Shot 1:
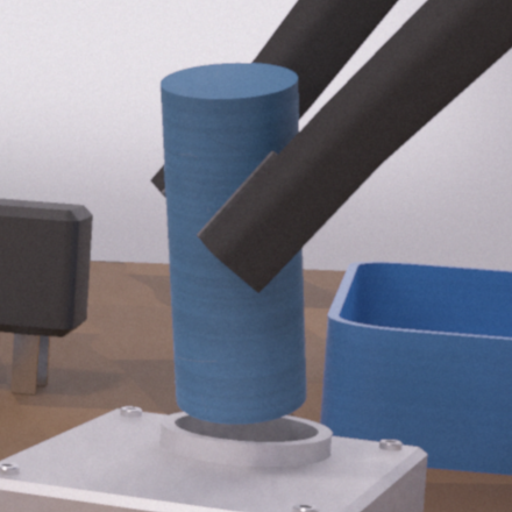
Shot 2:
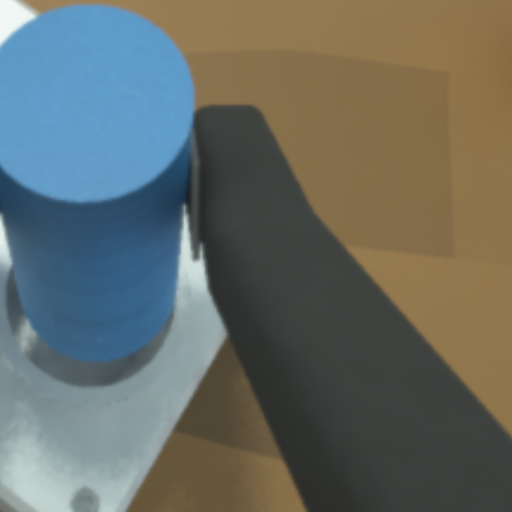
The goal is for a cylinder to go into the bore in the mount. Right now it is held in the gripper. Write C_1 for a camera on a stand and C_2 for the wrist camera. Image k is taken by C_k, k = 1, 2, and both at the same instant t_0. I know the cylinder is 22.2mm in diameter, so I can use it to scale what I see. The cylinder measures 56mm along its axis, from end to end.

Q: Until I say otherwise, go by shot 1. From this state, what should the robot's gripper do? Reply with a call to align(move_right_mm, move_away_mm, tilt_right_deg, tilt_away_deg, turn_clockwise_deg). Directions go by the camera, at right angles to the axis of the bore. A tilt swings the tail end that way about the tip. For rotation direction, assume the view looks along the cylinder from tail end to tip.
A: align(1.2, 0.4, 6, 14, 0)
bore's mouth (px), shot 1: (246, 426)
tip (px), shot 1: (241, 396)
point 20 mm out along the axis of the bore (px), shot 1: (254, 310)
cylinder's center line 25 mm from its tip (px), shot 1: (235, 258)
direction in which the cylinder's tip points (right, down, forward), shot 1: [0.04, 0.94, 0.33]
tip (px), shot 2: (98, 278)
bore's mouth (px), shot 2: (91, 294)
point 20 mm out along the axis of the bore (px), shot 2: (118, 270)
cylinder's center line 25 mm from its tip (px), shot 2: (93, 211)
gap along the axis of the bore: 5.2 mm
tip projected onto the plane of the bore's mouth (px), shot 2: (92, 284)
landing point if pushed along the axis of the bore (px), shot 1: (239, 426)
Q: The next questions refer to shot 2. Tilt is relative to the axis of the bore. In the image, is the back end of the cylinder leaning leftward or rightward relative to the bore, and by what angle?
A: Leftward, 11°
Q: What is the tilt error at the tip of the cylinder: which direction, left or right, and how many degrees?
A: Right, 11°
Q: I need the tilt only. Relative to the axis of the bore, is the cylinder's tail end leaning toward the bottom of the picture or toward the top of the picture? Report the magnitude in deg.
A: 9° up
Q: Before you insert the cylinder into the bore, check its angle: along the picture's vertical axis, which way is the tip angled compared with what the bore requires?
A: Down
